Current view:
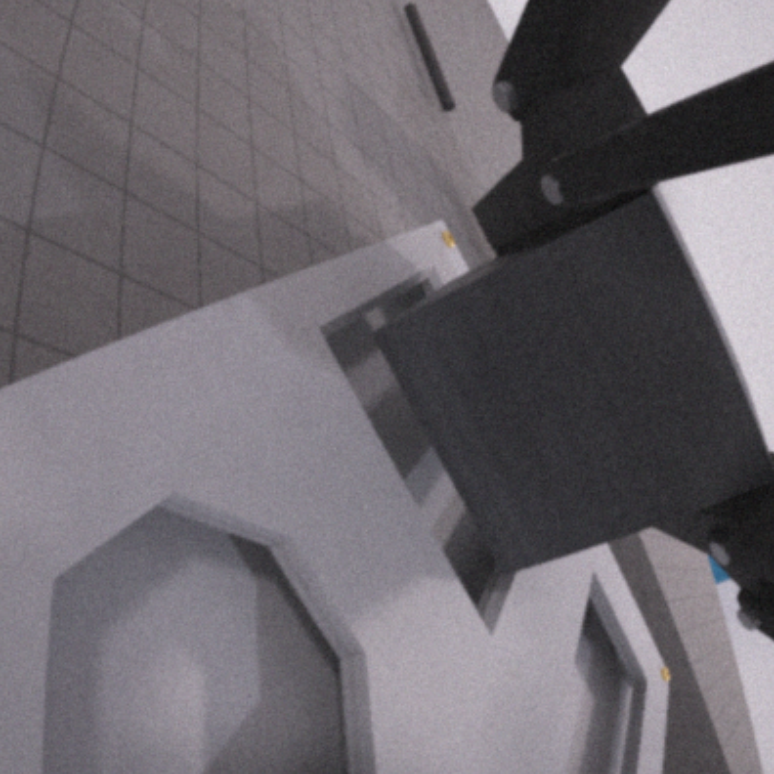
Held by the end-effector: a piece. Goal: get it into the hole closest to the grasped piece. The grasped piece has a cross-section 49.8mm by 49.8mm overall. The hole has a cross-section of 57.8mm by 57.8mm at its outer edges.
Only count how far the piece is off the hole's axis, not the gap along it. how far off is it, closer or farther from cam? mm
farther, 1.9 mm
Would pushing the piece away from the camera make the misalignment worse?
Yes
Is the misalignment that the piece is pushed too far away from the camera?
Yes
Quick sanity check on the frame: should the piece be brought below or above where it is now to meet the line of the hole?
Below
